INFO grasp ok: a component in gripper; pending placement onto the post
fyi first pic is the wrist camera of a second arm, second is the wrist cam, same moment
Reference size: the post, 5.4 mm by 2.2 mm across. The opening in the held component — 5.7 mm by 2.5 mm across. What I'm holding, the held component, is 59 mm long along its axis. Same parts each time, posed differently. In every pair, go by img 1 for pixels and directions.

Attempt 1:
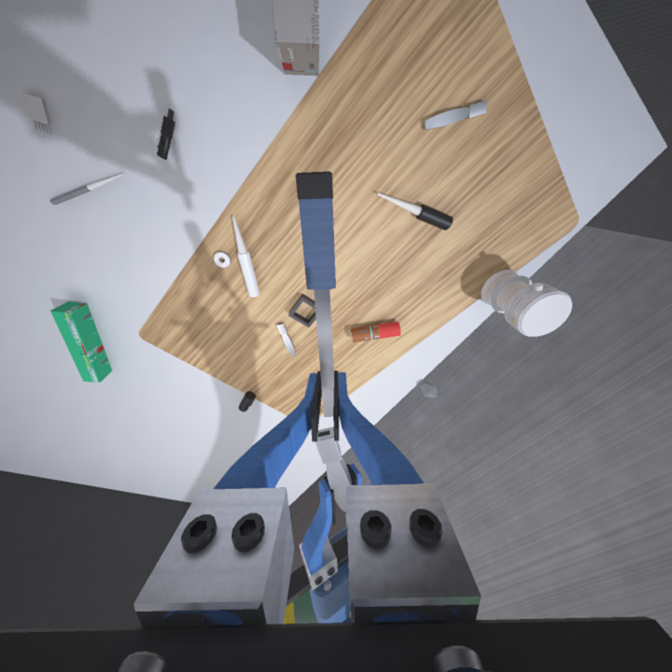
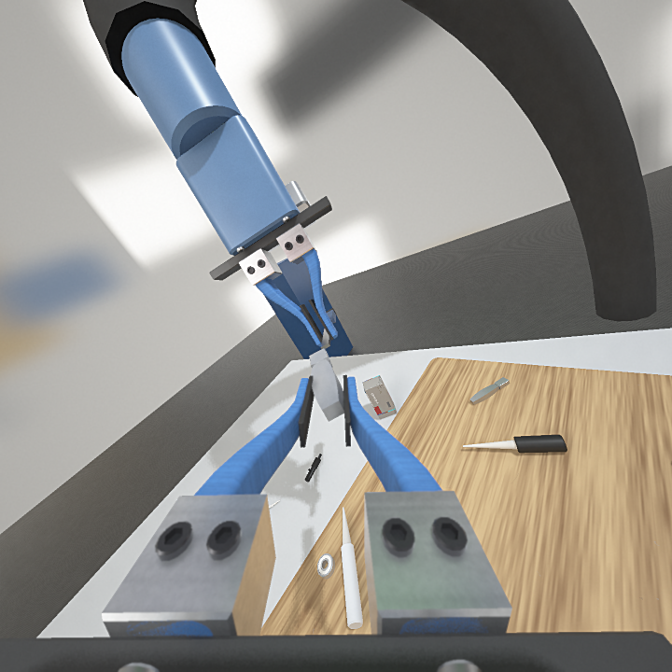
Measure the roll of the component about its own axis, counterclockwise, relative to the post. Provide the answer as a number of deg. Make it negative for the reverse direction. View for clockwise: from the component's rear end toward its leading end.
-5
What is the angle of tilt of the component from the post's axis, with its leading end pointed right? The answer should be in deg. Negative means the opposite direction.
-10
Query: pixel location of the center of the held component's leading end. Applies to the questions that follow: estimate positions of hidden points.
[324, 433]
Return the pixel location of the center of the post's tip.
[330, 415]
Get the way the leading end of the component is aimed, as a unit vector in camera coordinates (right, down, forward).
[-0.21, -0.88, -0.42]
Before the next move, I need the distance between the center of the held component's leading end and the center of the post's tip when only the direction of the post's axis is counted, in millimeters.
11 mm

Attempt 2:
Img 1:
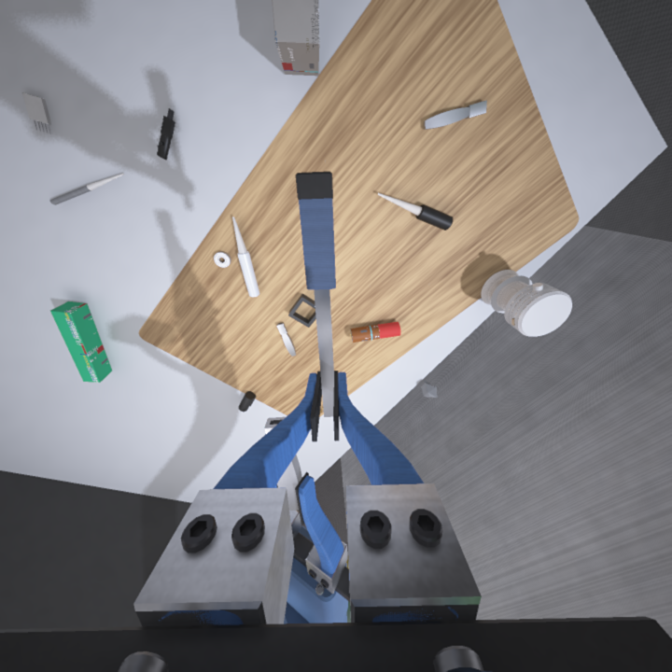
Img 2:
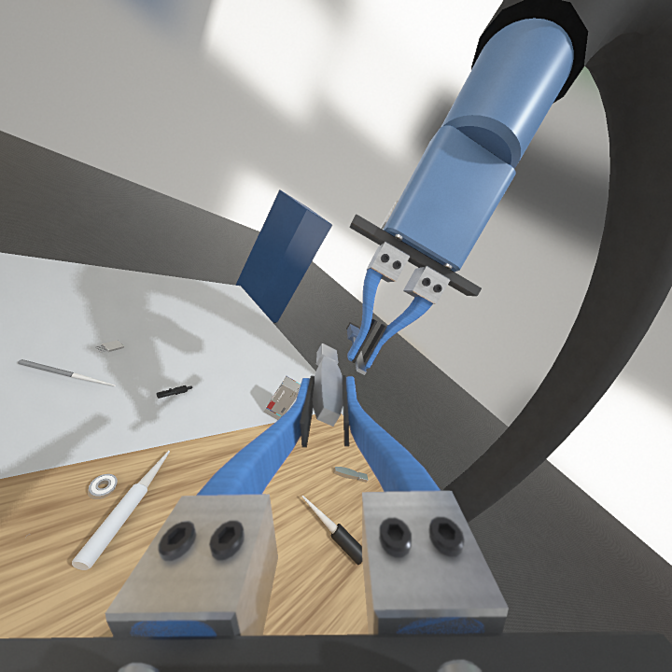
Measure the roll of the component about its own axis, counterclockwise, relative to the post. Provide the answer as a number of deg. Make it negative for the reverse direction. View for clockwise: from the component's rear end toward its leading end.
0
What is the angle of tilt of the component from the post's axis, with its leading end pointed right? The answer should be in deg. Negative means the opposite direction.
-2
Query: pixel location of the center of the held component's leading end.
[276, 422]
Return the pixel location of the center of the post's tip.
[330, 415]
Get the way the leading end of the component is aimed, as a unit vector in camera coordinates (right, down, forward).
[-0.08, -0.92, -0.39]
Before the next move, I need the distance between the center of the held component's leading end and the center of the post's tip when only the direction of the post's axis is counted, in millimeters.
1 mm

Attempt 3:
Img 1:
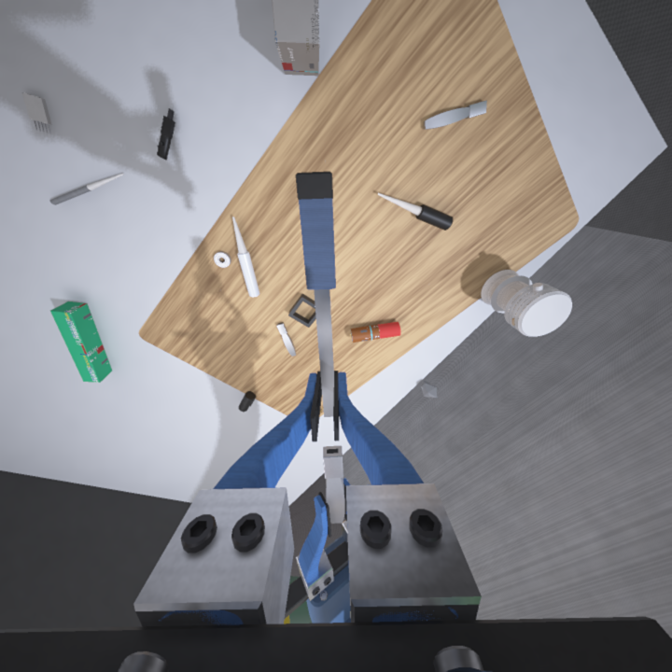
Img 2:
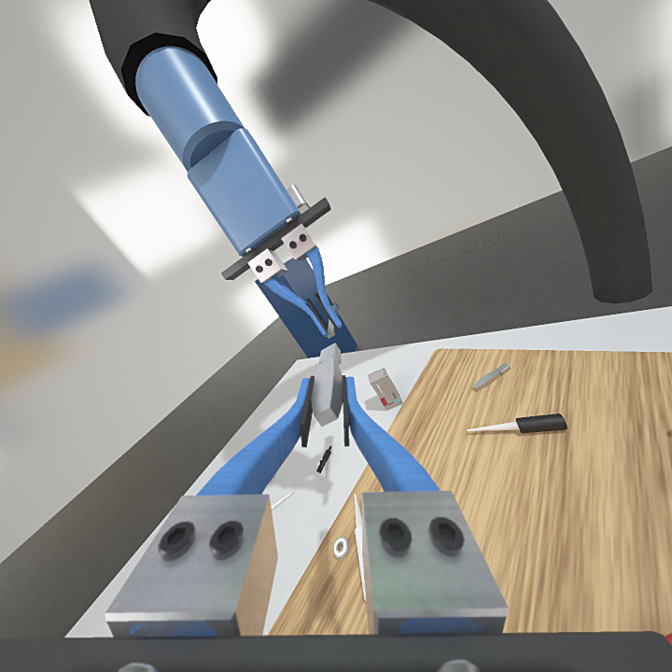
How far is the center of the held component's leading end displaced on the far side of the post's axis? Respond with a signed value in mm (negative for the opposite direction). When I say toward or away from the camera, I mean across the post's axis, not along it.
1
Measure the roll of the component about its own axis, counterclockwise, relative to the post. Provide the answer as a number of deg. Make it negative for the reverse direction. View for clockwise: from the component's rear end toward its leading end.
-2
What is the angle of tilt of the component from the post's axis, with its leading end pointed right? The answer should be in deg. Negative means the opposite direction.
0
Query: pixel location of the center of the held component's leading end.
[332, 451]
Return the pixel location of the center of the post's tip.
[330, 415]
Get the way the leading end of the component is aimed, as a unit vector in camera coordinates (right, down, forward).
[-0.04, -0.90, -0.43]
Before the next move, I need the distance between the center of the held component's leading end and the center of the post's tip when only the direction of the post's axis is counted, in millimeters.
25 mm

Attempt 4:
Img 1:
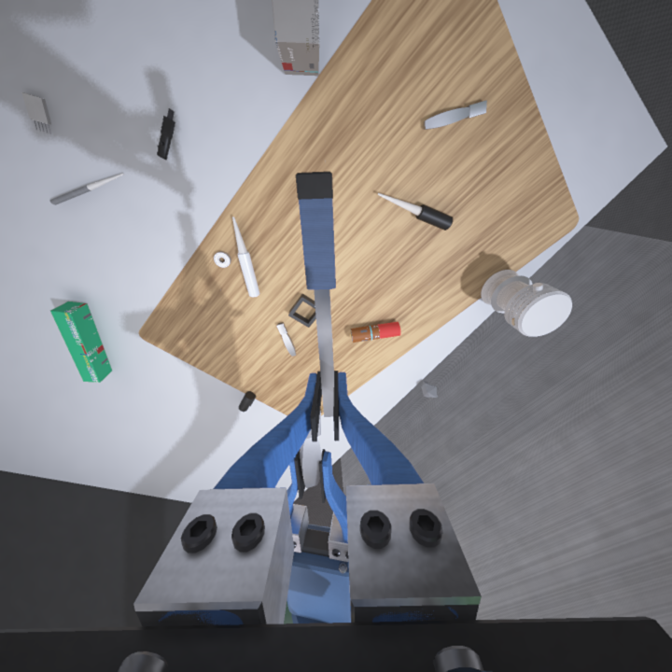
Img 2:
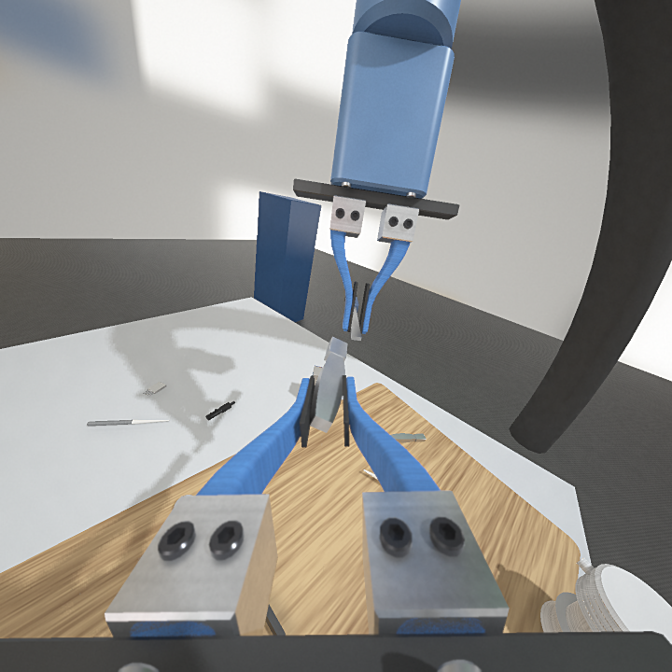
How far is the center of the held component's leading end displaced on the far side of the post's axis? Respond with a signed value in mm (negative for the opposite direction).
6
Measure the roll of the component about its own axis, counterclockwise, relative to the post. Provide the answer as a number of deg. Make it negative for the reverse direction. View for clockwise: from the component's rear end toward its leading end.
-17
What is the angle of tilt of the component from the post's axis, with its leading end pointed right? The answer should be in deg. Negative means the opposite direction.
4
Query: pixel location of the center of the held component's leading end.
[309, 408]
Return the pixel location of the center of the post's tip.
[330, 415]
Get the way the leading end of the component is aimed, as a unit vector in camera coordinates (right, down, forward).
[0.04, -0.88, -0.47]
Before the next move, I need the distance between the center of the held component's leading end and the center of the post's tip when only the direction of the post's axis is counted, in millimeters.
1 mm

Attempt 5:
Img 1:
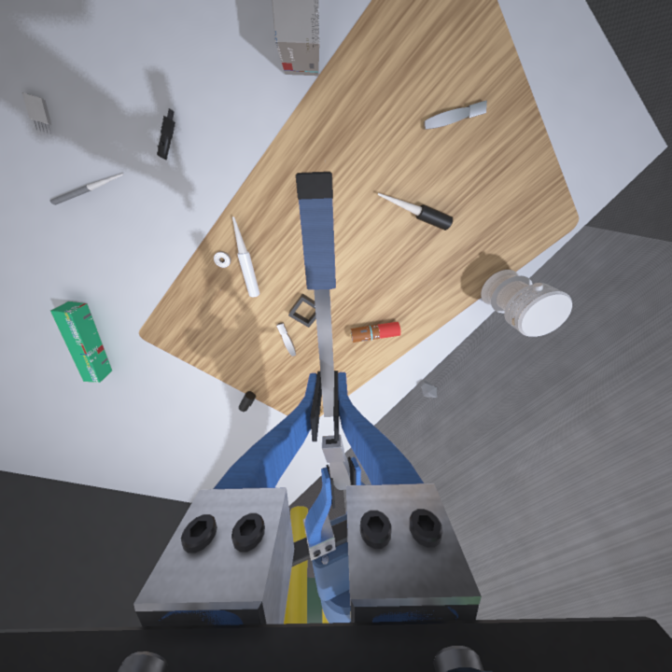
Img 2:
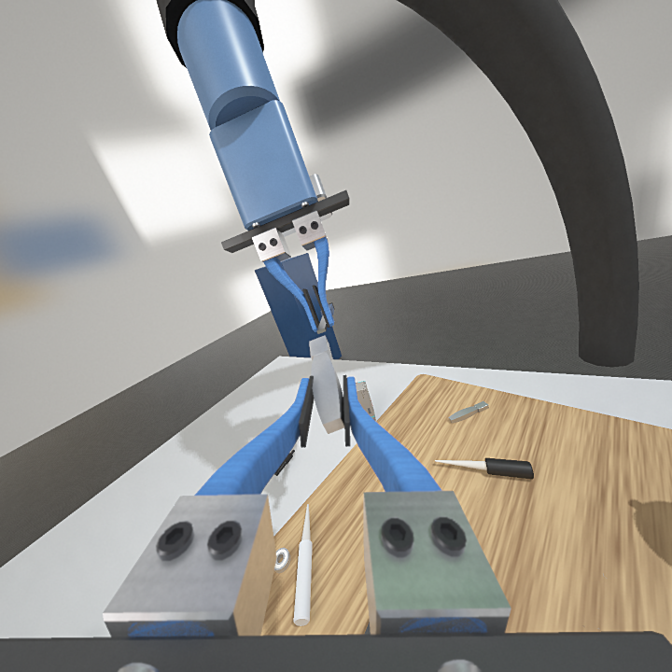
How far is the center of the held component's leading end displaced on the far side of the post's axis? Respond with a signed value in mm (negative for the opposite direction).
2
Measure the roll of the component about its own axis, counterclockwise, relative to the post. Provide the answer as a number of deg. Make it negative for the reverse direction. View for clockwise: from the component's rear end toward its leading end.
0
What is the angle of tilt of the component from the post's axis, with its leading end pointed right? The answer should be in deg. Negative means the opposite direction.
-6
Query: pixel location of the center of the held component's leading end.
[331, 441]
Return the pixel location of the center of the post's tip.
[330, 415]
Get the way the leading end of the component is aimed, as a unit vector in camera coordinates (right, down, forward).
[-0.13, -0.77, -0.62]
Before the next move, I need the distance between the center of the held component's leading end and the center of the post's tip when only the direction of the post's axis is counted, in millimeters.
19 mm

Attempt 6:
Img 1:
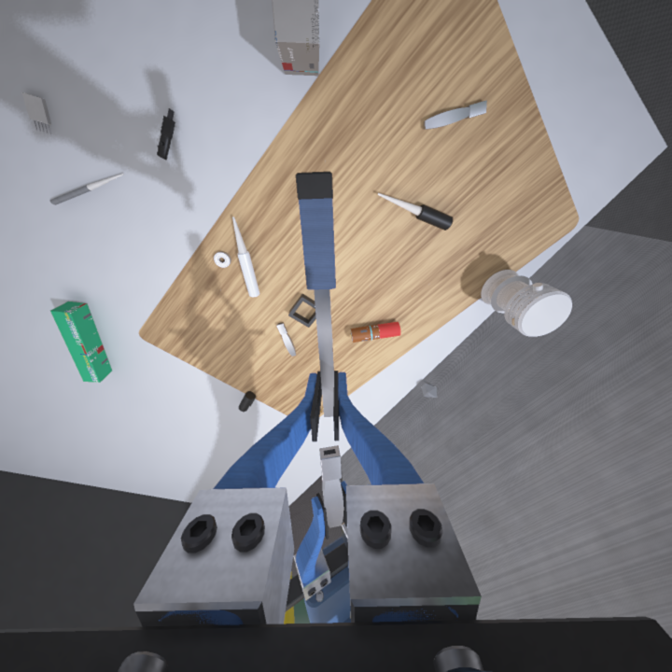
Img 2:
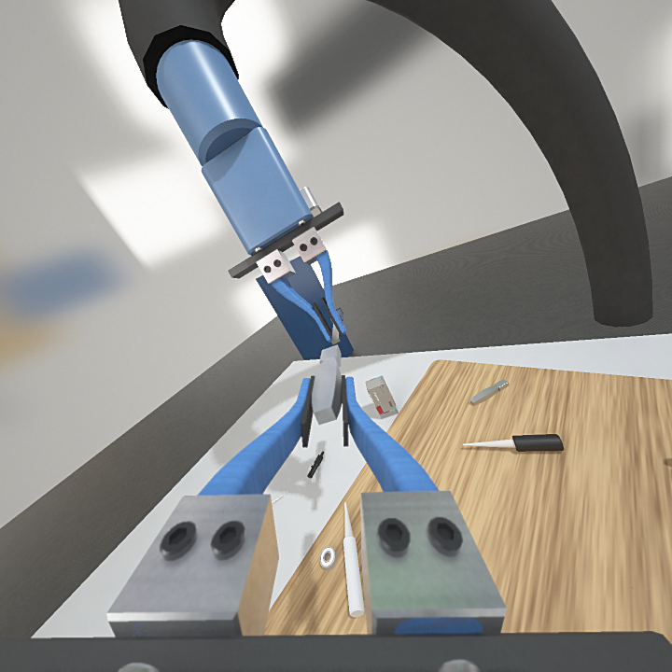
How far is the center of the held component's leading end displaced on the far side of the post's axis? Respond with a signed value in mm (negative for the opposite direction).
-2
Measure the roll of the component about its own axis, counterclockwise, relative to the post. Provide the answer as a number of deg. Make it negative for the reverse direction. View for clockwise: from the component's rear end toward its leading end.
-9
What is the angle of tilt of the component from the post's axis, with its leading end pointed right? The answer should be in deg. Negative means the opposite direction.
0
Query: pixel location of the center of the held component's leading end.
[329, 452]
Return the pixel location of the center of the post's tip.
[330, 415]
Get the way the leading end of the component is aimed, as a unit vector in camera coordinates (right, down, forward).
[-0.04, -0.91, -0.42]
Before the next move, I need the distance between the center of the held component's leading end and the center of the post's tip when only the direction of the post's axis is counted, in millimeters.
22 mm
